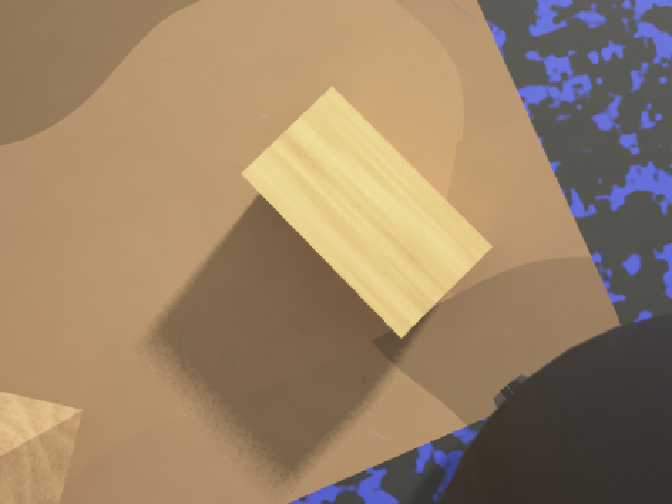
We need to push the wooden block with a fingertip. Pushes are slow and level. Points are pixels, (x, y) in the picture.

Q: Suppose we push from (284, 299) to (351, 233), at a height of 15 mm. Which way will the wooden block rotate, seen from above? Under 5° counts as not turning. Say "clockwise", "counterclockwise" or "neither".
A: neither
